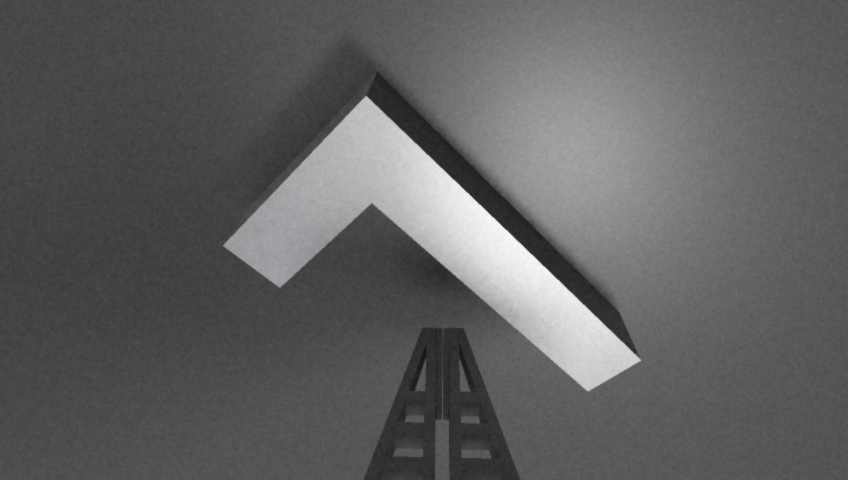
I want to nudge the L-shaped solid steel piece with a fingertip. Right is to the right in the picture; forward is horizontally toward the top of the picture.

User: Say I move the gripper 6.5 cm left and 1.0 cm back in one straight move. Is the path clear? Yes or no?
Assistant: Yes

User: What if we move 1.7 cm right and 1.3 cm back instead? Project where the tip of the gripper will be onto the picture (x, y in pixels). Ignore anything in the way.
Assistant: (505, 373)
